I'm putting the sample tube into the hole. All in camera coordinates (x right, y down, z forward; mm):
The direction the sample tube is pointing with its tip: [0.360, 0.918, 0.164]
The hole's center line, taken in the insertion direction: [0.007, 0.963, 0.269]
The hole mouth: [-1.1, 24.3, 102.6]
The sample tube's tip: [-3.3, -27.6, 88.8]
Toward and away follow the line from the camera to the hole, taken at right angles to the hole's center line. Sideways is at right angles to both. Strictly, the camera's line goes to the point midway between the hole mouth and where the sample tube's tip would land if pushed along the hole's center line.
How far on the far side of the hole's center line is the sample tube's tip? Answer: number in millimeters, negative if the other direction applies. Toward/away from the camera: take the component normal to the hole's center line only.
+0.7
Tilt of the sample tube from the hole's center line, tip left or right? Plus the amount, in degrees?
right, 21°
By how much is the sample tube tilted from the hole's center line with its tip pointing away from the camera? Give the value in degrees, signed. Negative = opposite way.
-6
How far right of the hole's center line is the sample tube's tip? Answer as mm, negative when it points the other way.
-1.8
